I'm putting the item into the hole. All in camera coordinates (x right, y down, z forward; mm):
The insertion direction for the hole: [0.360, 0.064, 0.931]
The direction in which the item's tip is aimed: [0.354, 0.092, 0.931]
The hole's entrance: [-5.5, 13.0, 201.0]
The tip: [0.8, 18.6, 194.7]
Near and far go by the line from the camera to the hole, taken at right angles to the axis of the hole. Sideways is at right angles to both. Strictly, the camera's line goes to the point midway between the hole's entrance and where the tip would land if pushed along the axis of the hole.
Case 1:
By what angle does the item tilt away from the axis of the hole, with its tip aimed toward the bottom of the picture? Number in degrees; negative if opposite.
+1.6

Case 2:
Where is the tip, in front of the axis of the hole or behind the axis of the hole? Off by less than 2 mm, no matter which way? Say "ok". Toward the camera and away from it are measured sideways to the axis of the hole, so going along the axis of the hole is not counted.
In front

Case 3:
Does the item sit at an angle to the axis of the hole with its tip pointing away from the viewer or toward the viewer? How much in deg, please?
Away, 0.4°

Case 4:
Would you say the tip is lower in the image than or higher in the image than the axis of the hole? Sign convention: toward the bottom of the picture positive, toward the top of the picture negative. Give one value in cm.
+0.6
